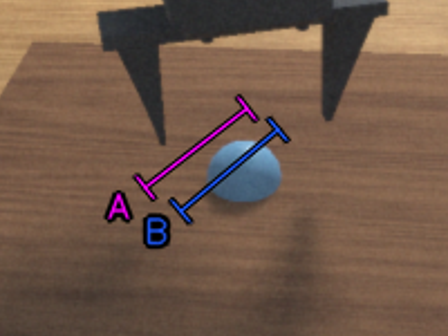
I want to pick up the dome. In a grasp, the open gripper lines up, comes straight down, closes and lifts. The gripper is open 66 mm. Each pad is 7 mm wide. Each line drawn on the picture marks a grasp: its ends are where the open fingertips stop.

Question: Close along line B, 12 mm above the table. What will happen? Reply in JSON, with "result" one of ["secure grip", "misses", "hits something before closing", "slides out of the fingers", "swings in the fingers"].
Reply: {"result": "slides out of the fingers"}
